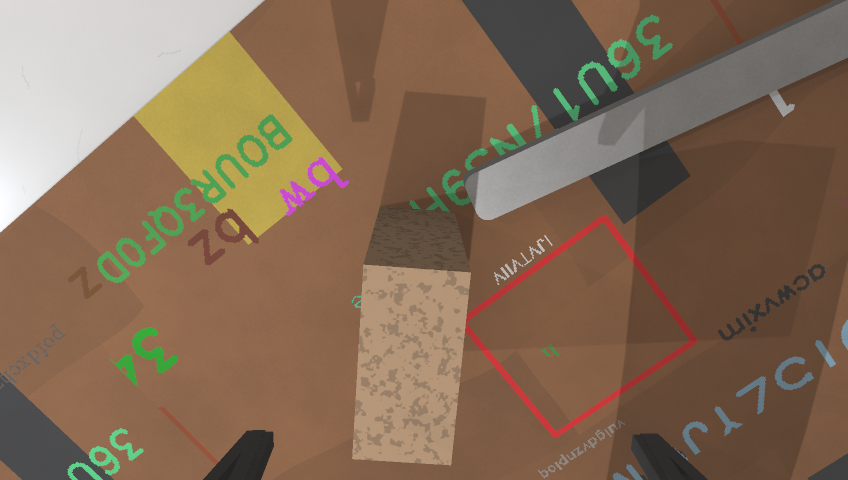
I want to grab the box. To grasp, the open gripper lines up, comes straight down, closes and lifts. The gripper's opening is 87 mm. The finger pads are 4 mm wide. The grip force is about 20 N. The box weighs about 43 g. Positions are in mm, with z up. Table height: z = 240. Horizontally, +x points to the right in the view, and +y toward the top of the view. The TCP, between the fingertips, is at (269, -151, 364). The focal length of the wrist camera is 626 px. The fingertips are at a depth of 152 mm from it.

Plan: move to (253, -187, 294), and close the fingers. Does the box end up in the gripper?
No
